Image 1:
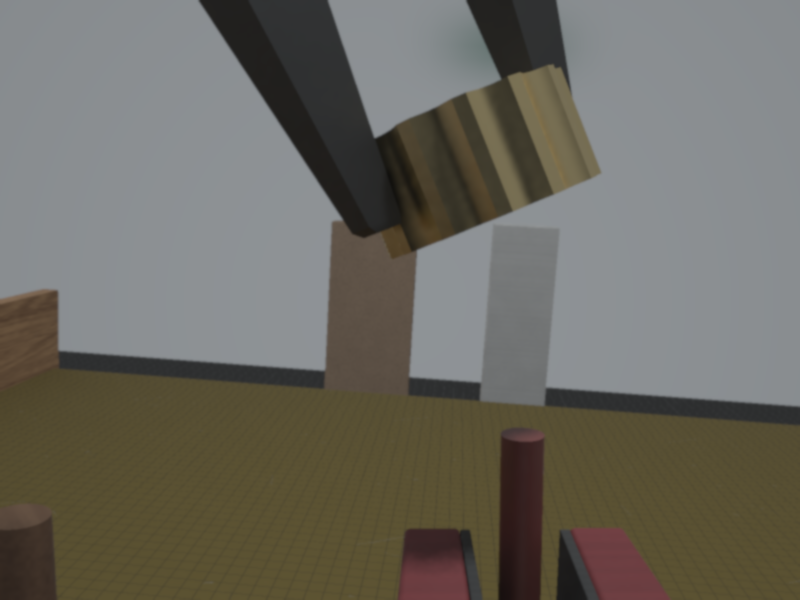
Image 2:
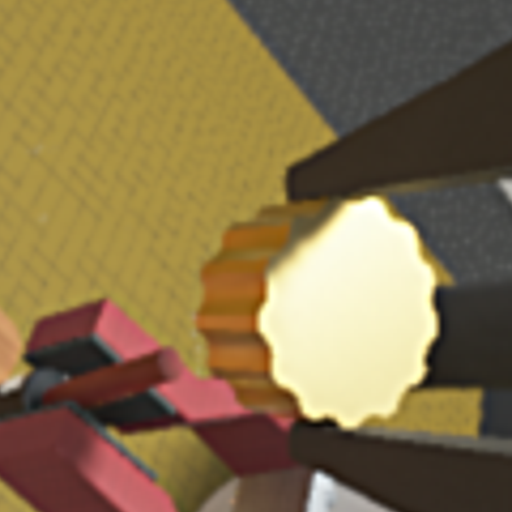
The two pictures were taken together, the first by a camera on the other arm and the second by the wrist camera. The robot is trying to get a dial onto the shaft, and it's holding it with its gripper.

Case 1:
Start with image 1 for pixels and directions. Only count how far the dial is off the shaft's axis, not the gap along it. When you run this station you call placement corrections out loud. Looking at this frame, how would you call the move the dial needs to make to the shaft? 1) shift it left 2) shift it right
2

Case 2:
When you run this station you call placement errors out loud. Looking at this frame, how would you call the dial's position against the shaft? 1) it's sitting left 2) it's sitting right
1

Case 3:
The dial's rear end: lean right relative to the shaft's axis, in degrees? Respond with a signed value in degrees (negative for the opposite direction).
-22

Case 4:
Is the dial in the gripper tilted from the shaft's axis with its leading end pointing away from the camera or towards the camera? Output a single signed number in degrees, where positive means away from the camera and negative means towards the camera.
-1

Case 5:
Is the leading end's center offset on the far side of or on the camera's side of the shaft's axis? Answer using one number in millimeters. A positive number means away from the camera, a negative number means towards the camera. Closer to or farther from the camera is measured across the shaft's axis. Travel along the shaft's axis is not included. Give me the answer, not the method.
5.4

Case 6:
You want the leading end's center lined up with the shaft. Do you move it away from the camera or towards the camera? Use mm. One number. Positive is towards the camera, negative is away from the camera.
5.4
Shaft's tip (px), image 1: x=522, y=434
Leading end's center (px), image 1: x=493, y=217
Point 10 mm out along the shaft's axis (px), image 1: x=524, y=362
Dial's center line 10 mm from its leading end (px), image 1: x=466, y=148
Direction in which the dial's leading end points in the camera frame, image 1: [0.38, 0.92, 0.07]
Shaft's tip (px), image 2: x=171, y=363
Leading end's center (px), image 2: x=283, y=311
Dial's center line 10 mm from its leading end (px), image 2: x=329, y=311
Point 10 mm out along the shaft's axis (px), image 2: x=216, y=348
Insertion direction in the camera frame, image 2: [-0.73, 0.27, 0.63]
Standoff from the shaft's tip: 29.0 mm
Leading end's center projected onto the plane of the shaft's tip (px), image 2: x=141, y=360
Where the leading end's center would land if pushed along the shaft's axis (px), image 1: x=491, y=421
